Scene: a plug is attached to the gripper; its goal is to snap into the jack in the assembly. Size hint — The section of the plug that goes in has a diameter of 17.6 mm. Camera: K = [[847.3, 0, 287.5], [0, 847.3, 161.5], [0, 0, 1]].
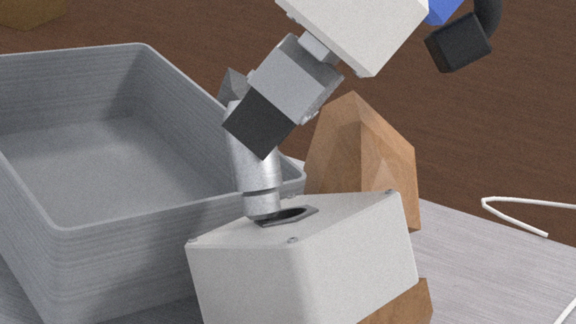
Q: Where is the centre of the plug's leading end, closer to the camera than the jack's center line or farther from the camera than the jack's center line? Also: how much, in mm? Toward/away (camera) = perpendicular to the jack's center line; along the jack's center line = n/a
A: Unclear from this view: somewhere between 5.0 mm closer and 5.0 mm farther. A closer look or another angle would help.

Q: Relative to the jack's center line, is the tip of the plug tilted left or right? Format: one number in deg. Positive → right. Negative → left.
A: -5

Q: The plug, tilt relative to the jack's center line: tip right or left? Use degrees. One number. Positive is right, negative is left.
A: -5

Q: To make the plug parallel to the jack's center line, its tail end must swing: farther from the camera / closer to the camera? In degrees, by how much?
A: 3° closer

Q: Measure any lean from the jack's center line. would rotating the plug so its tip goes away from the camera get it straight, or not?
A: yes
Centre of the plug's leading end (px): (263, 217)
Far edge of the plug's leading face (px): (262, 215)
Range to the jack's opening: 39.0 cm
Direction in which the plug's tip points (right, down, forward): [0.15, 0.99, 0.08]

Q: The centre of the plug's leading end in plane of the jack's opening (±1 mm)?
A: Yes
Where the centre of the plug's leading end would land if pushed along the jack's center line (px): (263, 219)
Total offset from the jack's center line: 10.4 mm
